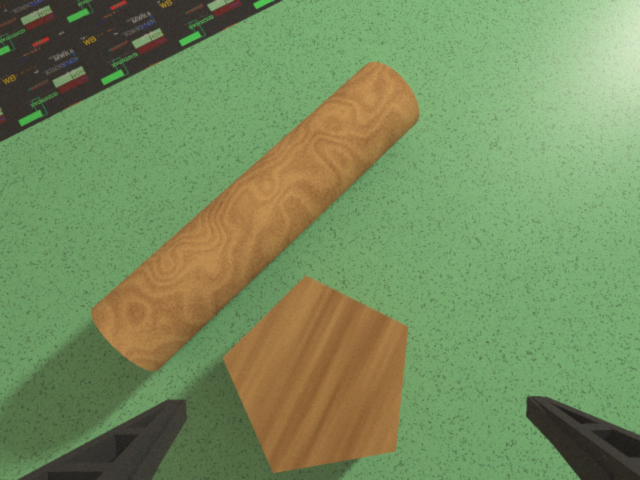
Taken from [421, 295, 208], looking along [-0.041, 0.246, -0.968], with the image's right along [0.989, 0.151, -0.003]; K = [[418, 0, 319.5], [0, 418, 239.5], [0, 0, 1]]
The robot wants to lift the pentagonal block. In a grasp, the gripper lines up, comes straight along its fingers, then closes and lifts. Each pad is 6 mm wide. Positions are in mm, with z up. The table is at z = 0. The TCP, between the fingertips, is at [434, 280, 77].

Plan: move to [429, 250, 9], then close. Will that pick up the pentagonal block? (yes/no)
no
